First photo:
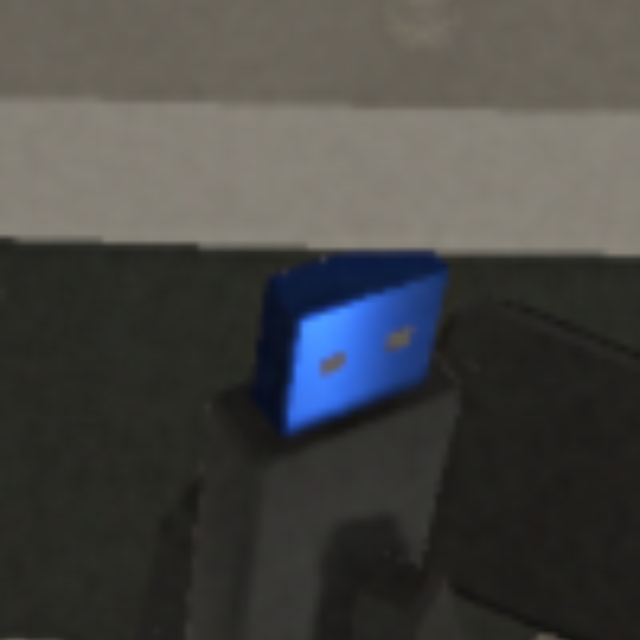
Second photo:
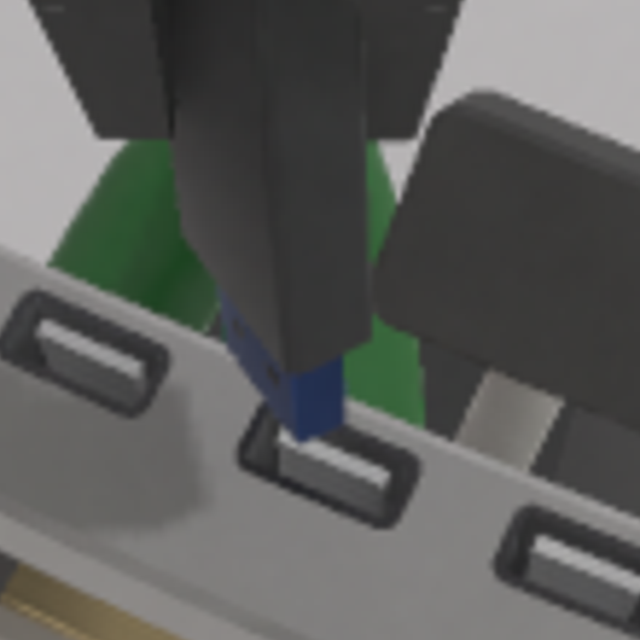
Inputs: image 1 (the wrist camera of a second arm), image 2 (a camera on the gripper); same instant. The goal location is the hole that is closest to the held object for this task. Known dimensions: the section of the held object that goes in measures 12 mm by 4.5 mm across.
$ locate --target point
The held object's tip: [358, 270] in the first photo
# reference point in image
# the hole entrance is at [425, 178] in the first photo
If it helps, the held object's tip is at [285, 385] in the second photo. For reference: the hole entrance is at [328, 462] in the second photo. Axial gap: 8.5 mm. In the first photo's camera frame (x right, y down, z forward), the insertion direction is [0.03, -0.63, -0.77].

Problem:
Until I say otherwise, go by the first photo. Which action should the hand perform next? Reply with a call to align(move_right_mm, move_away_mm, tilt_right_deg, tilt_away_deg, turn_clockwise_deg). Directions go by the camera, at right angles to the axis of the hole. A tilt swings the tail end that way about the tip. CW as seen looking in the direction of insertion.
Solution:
align(4.6, 1.4, 9, 13, -34)
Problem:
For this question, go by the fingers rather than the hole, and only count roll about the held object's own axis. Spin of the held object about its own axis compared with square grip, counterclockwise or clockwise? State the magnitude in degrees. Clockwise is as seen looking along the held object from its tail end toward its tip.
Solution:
counterclockwise, 31.1 degrees
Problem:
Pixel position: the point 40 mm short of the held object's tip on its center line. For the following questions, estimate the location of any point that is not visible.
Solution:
[299, 620]
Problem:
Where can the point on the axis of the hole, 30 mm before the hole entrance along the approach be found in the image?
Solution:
[429, 402]
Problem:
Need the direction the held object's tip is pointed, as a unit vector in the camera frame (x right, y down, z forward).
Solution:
[0.18, -0.79, -0.59]
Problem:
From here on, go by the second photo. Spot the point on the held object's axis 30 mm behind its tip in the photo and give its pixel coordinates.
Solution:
[259, 111]
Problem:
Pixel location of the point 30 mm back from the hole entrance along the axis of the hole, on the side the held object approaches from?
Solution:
[323, 315]
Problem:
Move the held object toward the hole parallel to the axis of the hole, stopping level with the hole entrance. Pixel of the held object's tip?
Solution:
[288, 422]
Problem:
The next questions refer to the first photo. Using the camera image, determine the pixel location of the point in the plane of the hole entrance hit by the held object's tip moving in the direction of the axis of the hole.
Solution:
[353, 199]
